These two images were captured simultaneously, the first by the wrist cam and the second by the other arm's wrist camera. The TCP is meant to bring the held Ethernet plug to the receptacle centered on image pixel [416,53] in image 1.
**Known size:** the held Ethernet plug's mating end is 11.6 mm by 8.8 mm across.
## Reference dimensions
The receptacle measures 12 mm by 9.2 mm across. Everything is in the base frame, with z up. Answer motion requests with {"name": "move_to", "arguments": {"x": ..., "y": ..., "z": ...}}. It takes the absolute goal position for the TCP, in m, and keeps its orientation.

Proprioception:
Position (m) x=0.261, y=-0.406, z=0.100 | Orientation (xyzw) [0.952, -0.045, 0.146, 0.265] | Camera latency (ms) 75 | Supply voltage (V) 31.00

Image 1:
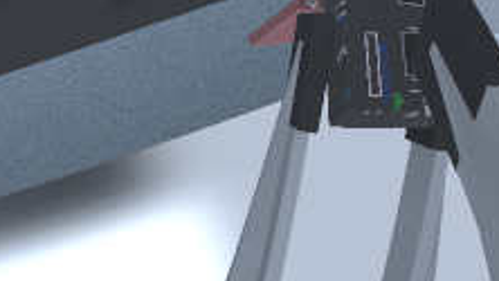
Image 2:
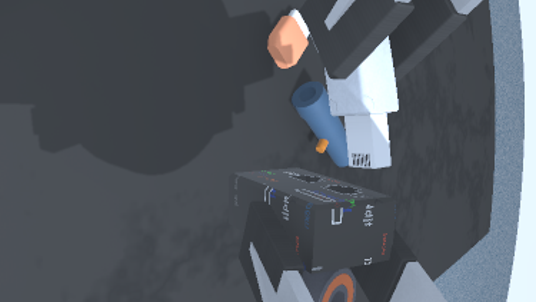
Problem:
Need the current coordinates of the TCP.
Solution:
x=0.261, y=-0.406, z=0.100
